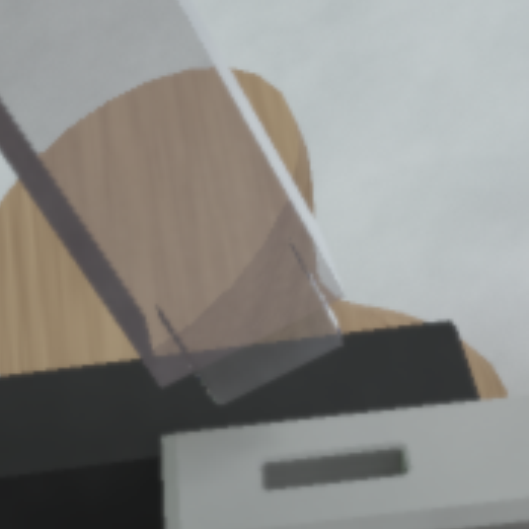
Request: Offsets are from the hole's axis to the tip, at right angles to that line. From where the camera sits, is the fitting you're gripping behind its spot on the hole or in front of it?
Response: Behind

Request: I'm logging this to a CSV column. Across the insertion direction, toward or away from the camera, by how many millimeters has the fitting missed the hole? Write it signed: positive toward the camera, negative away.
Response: -2.5

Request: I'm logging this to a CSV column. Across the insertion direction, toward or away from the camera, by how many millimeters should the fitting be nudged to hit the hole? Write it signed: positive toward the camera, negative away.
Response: 2.5

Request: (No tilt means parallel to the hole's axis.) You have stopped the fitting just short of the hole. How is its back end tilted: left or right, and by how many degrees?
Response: Left, 21°

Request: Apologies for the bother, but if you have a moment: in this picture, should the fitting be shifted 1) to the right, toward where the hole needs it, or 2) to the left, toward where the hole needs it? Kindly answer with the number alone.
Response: 1

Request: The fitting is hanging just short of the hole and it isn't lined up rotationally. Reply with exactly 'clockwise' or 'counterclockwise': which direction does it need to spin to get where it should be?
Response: clockwise

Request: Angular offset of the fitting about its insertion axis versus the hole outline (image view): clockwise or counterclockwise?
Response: counterclockwise
